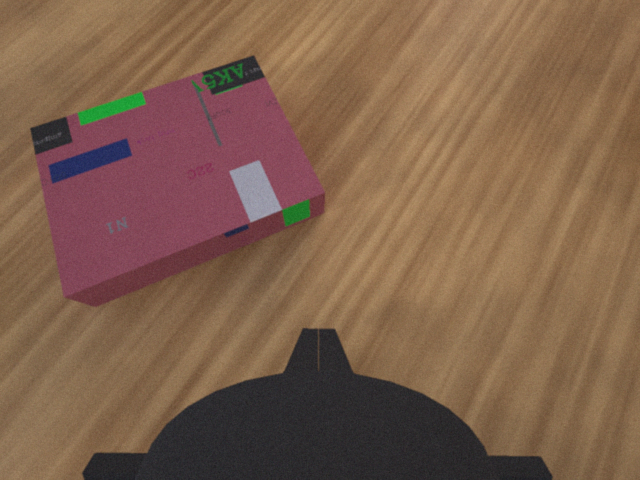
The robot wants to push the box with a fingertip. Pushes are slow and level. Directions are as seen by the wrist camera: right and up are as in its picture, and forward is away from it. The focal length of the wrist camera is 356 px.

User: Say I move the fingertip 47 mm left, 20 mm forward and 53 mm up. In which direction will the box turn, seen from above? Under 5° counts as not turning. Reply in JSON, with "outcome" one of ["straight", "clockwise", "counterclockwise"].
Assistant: {"outcome": "straight"}

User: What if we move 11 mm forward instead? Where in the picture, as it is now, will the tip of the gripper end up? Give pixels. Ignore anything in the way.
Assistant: (318, 326)
